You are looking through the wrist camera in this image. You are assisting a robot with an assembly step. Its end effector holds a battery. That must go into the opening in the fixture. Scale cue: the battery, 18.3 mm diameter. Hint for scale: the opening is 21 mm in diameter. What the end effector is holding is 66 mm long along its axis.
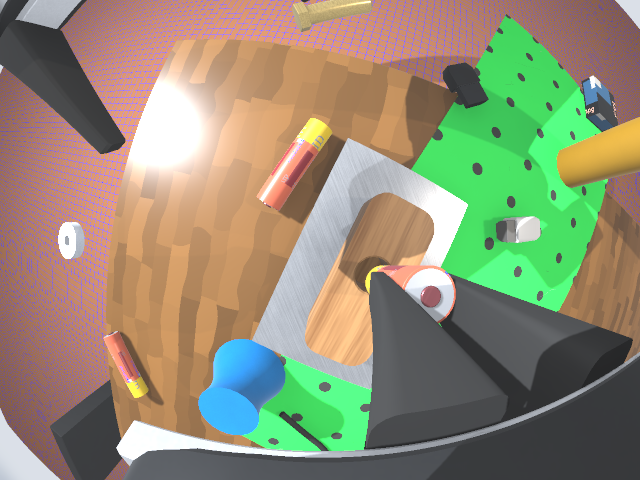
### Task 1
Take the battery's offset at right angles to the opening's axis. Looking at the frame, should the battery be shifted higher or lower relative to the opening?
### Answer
Higher
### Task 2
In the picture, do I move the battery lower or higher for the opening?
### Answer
Move it higher in the picture.
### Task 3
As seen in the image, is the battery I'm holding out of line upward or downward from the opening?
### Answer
downward
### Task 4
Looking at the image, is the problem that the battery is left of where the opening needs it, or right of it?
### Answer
It's right of it.
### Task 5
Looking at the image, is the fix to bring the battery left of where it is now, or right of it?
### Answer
The fix is to bring it left.
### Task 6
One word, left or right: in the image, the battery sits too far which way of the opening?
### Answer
right
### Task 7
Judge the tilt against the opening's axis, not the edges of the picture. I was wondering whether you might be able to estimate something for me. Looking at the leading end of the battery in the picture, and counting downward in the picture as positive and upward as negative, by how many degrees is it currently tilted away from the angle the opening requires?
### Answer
+8.5°
